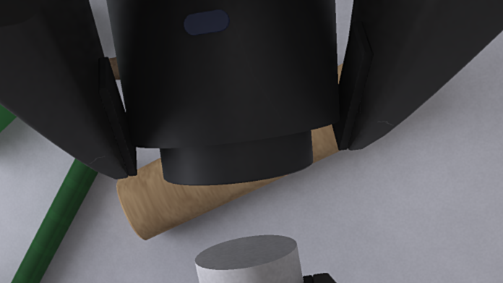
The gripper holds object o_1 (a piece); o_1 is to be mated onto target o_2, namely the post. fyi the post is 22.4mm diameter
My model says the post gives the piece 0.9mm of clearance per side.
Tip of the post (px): (245, 251)
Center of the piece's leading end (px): (237, 169)
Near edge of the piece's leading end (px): (240, 183)
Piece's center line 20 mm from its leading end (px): (227, 80)
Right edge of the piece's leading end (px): (312, 160)
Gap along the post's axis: 17 mm
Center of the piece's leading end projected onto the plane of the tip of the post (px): (249, 237)

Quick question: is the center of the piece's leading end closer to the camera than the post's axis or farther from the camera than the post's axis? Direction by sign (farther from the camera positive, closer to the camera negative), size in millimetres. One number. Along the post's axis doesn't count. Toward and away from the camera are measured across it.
10

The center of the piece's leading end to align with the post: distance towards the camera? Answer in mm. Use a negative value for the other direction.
10

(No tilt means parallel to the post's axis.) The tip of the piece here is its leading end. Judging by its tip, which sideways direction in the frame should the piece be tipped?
Right

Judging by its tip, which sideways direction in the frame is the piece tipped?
Left

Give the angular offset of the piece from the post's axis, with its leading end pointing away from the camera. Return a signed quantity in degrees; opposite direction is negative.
1

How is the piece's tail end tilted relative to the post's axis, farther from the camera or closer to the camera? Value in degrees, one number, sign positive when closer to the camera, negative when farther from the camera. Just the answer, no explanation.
1
